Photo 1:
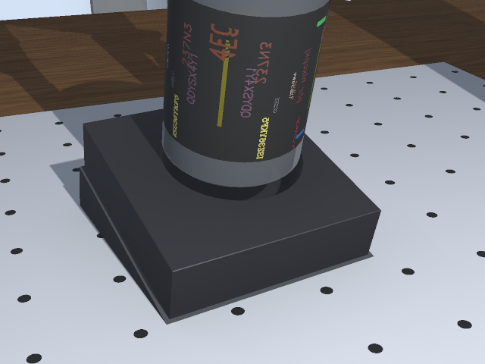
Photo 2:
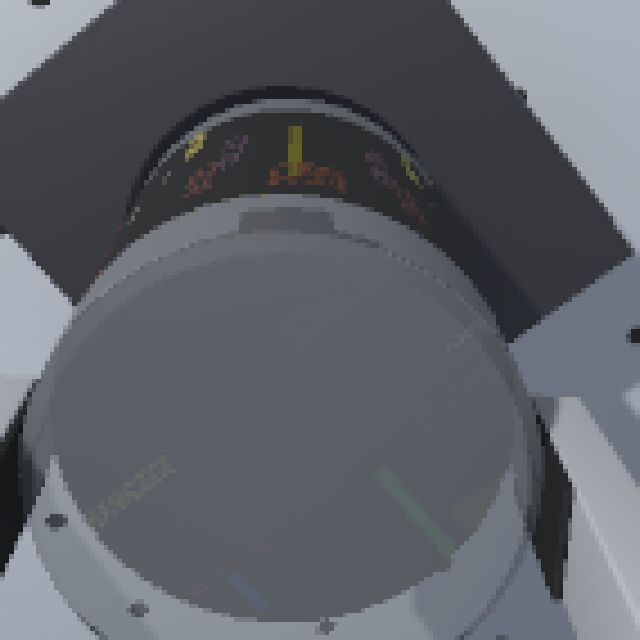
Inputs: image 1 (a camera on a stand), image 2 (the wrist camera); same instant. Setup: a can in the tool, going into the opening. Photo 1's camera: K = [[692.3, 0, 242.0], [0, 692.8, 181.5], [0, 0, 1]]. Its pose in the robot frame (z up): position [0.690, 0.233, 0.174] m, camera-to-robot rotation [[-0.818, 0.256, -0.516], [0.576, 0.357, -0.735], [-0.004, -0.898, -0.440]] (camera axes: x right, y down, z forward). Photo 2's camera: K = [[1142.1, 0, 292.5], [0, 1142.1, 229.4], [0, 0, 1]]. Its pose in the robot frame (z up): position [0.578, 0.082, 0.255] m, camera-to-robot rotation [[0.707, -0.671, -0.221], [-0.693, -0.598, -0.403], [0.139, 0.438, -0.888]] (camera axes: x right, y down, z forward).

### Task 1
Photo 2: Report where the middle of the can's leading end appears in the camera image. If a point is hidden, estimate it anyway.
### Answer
(288, 252)
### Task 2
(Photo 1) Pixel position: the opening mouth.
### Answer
(232, 154)
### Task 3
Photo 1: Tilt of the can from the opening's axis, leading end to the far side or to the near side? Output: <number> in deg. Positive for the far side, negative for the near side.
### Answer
0
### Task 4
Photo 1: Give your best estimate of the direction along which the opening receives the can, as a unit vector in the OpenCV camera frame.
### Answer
[-0.11, 0.78, 0.61]
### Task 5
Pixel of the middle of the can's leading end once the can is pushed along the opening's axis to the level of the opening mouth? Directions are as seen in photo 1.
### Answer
(230, 153)
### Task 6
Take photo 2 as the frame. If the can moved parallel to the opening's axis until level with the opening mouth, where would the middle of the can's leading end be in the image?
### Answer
(288, 246)
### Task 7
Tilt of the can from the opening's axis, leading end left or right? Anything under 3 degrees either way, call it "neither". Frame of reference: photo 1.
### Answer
neither
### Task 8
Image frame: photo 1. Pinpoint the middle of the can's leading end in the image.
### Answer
(231, 146)
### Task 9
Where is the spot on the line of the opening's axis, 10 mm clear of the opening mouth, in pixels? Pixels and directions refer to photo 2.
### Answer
(282, 259)
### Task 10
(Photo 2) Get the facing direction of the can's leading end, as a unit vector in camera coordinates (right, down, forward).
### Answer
[0.01, -0.27, 0.96]
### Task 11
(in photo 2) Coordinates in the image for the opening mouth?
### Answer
(283, 245)
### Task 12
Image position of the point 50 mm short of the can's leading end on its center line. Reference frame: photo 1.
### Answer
(242, 51)
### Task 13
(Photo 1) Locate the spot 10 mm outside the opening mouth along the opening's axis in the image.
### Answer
(234, 137)
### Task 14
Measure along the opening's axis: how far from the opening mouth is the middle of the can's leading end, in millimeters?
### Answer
4.1 mm
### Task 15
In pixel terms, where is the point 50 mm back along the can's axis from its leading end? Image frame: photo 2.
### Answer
(285, 339)
